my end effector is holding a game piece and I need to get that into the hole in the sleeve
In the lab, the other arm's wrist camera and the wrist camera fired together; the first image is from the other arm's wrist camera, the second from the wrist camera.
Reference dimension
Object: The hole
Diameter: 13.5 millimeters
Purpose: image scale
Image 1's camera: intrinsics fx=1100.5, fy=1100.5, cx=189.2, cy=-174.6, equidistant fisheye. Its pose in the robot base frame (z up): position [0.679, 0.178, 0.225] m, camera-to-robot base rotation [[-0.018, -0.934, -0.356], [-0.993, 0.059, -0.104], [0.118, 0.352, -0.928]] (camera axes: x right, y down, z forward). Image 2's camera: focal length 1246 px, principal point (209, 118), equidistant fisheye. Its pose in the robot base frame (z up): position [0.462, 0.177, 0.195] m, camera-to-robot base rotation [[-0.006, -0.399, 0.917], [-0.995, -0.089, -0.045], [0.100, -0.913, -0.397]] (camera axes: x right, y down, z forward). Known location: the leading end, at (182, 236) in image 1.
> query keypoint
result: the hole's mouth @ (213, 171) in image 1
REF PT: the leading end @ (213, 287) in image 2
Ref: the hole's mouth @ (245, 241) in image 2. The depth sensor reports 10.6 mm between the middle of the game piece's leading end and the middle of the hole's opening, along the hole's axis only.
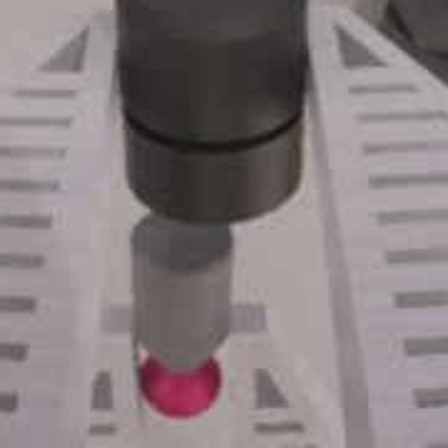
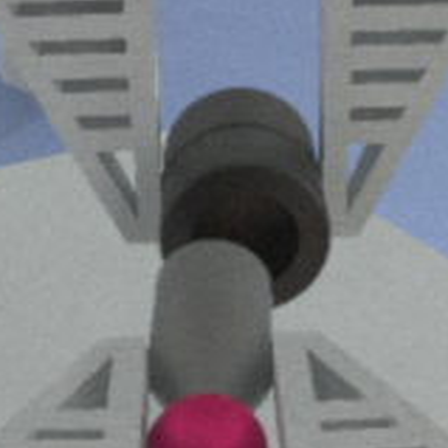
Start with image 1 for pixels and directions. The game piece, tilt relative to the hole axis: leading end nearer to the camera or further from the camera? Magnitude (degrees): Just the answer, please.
3 degrees nearer
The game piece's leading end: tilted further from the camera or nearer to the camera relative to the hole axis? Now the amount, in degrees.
3 degrees nearer
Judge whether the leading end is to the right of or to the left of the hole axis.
Left
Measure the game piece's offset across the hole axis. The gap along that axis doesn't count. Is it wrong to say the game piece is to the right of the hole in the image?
Yes
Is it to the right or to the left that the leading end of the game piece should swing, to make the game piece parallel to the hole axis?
Left
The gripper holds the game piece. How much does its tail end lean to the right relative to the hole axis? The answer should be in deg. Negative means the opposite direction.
-2
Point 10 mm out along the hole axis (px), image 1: (214, 233)
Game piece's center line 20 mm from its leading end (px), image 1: (181, 338)
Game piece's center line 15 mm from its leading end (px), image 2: (210, 365)
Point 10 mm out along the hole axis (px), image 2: (248, 282)
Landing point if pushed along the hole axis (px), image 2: (212, 243)
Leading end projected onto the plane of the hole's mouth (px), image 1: (180, 171)
